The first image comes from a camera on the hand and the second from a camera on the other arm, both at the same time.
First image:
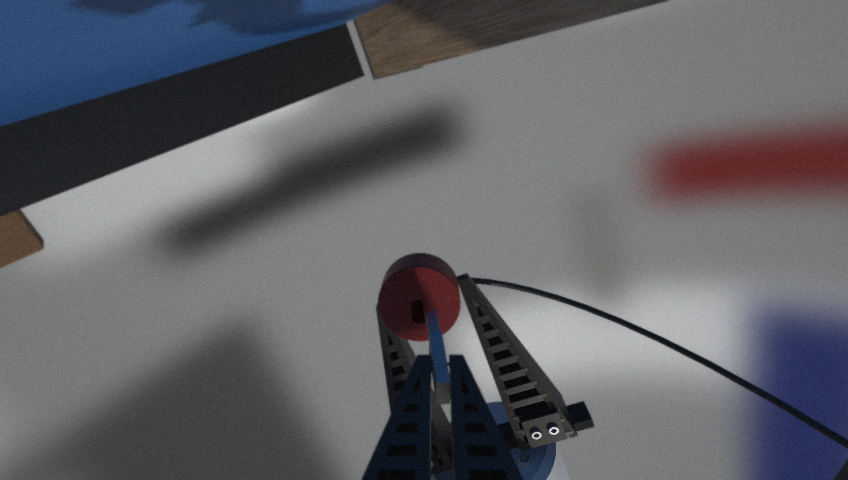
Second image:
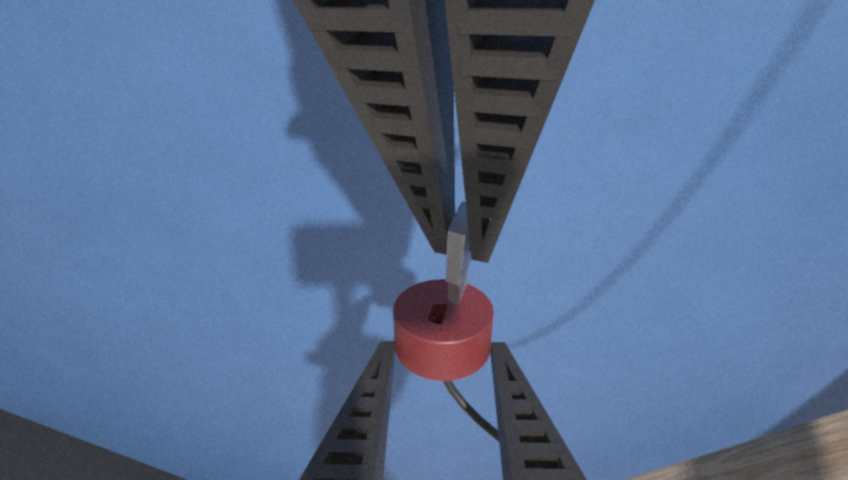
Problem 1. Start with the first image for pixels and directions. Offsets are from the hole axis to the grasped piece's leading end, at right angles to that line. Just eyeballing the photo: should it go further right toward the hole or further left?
It should go further left.
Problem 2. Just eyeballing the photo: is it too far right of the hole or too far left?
It's too far right.
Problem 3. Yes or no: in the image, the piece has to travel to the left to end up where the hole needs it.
Yes
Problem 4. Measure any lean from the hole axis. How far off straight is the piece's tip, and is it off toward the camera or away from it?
17°, toward the camera
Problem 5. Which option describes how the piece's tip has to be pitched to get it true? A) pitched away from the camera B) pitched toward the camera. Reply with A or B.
A
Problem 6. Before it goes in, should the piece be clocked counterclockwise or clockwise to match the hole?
counterclockwise
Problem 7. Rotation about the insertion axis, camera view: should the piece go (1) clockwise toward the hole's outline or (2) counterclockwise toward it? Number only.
2
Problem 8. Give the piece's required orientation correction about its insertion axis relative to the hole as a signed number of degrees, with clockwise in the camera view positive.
-6°
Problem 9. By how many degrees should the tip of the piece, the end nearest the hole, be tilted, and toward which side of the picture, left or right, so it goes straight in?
8° to the right
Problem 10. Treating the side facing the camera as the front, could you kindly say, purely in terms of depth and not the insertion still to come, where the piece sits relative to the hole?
In front of it
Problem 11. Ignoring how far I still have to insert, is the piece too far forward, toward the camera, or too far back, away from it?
It's too far forward.
